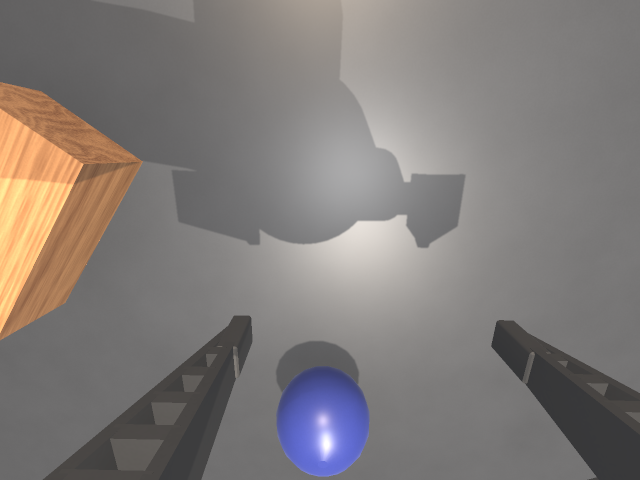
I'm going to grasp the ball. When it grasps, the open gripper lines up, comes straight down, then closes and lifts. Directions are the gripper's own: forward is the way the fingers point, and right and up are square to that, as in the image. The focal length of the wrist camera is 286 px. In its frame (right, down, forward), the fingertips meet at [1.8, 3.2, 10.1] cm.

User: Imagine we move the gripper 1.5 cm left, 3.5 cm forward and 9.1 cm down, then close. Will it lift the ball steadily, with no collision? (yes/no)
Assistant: yes

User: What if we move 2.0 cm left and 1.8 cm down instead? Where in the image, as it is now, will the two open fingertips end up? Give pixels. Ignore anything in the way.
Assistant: [201, 369] and [429, 373]

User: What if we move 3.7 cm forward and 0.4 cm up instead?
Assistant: [270, 274] and [449, 277]

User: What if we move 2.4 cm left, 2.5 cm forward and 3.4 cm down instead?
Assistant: [217, 358] and [397, 362]

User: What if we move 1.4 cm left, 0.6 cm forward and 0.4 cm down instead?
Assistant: [220, 328] and [444, 332]

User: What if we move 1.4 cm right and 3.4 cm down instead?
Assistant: [293, 405] and [513, 410]

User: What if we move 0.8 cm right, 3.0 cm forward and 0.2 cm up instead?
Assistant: [285, 287] and [474, 290]

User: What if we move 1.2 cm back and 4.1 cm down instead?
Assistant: [250, 448] and [490, 453]
